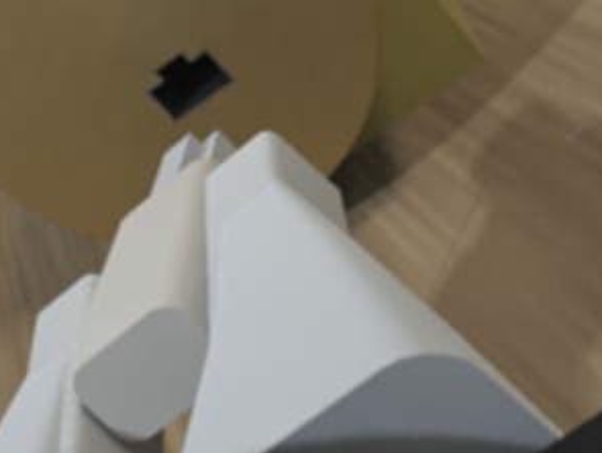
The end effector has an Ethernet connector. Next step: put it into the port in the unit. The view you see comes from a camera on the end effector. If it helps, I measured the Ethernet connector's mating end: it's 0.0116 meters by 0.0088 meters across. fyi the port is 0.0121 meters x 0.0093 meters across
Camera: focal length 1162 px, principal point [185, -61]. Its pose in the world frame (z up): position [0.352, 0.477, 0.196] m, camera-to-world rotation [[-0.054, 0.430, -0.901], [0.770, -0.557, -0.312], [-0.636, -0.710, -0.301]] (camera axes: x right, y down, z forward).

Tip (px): [204, 169]
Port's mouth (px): [190, 86]
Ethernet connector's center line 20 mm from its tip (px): [185, 240]
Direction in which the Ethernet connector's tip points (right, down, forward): [0.13, -0.25, 0.96]
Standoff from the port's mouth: 26.0 mm
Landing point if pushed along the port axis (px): [202, 78]

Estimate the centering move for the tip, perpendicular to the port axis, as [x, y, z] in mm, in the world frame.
[0.2, -2.4, 0.0]

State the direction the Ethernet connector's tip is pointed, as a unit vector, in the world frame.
[-0.98, -0.05, -0.19]

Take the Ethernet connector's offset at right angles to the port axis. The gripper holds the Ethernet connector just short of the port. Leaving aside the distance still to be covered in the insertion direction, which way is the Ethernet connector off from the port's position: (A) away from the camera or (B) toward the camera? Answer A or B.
B

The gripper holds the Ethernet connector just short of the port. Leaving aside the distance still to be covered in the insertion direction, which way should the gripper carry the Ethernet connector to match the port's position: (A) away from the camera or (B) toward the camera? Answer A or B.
A

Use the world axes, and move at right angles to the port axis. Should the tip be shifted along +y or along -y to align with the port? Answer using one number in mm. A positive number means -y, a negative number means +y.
2.4

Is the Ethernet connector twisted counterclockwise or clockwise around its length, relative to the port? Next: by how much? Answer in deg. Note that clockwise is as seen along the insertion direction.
Counterclockwise, 5°

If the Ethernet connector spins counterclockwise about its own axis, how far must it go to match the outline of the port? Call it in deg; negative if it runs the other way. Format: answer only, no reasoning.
-5

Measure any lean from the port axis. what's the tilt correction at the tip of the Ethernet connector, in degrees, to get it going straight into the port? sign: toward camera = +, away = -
+8°

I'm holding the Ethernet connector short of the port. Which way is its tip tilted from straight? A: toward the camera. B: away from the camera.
B

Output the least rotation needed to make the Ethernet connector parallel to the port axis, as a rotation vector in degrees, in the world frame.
[-1, 11, 1]

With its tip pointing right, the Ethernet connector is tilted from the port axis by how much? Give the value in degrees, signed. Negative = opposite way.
8

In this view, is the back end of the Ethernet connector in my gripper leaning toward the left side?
Yes
